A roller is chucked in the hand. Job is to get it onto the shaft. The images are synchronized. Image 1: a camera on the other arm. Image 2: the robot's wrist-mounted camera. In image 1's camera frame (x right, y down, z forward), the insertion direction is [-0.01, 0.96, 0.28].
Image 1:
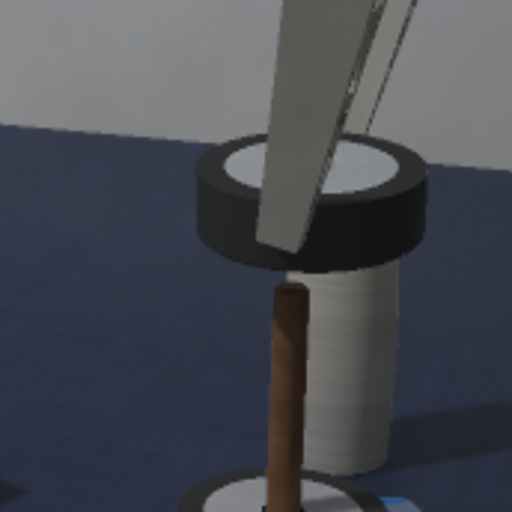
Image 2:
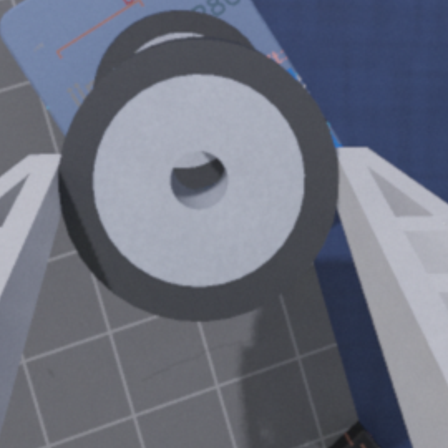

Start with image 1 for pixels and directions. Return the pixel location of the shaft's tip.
(292, 285)
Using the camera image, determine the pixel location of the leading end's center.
(309, 231)
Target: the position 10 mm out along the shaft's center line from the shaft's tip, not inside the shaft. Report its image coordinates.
(294, 229)
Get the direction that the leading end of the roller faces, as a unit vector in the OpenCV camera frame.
[0.02, 0.93, 0.37]
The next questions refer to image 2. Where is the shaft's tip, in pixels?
(206, 130)
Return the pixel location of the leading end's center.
(198, 163)
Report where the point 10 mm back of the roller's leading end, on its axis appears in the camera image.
(199, 177)
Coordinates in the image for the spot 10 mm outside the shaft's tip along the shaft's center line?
(214, 140)
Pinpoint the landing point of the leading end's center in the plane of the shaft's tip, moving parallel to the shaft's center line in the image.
(191, 151)
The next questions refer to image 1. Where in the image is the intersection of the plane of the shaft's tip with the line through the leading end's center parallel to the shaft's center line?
(307, 291)
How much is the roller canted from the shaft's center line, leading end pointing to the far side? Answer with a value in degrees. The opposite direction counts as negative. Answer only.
6.0
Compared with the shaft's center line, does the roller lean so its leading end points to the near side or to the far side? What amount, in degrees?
far side, 6.0 degrees
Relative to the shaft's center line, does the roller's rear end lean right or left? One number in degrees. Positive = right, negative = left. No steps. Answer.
-1.3
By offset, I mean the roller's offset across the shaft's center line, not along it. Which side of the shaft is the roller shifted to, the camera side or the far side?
The camera side, 3 mm.
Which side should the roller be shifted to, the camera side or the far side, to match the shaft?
The far side, 3 mm.
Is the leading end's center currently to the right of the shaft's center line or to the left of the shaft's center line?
right
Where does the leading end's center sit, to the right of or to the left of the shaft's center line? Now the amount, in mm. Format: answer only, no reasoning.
right, 3 mm
